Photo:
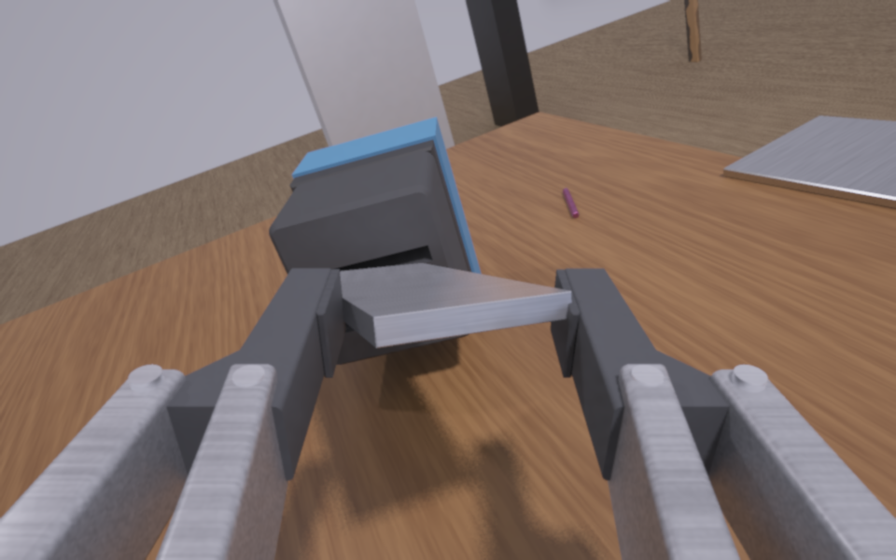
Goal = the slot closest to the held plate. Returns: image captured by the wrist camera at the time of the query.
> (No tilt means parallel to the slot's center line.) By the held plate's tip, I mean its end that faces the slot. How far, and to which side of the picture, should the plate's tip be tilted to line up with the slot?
14° to the right

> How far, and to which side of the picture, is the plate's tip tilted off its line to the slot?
14° to the left

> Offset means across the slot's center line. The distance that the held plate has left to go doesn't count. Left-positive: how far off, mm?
2.1 mm

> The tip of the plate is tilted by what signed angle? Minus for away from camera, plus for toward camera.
-28°

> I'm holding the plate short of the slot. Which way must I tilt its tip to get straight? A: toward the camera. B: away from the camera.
A

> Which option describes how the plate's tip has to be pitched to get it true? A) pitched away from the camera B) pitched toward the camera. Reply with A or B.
B

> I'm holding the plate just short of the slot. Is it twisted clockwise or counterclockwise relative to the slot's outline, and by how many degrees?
Clockwise, 15 degrees.

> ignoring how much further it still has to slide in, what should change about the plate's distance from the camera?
make it farther

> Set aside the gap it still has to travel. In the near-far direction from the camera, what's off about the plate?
It's too near the camera.
